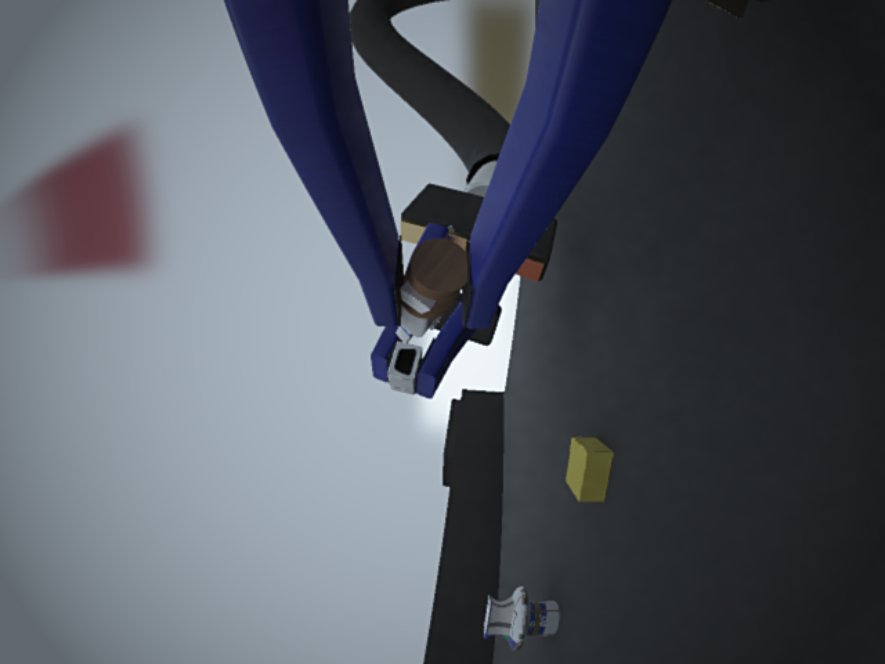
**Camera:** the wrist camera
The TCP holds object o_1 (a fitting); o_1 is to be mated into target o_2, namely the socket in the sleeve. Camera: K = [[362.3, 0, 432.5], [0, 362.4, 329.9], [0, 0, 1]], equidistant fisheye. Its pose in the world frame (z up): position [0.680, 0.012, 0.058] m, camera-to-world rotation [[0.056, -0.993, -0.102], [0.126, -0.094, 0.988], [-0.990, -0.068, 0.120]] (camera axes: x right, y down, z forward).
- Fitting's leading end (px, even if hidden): (407, 330)
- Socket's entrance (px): (405, 360)
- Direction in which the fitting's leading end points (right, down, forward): [-0.27, 0.41, 0.87]
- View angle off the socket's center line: 24°
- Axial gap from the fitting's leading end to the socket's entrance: 0.0193 m
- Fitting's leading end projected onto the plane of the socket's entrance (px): (409, 348)
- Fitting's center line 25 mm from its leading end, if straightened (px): (405, 301)
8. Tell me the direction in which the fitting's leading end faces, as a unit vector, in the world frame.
[-0.51, 0.79, 0.34]
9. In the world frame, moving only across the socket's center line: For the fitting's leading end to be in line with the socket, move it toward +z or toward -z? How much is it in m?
0.0010 m +z
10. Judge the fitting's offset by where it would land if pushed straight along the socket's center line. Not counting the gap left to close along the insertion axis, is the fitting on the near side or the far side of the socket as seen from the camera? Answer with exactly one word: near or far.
far
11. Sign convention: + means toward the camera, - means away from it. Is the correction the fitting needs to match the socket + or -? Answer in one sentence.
The correction is +.
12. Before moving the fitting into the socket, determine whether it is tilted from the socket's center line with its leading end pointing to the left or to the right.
Left
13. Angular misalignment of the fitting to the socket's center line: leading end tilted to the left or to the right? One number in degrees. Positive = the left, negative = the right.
14
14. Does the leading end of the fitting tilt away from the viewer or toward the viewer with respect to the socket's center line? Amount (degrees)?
5° away
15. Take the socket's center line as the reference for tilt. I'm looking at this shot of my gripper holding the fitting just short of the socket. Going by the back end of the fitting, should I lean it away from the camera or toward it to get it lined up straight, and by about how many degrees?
Away from the camera, 5°
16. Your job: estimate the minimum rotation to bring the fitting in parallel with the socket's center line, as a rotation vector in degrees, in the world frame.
[-12, -8, 1]
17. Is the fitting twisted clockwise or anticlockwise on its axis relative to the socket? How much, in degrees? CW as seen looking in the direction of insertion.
20° clockwise
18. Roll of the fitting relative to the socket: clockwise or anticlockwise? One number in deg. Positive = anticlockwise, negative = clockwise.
-20
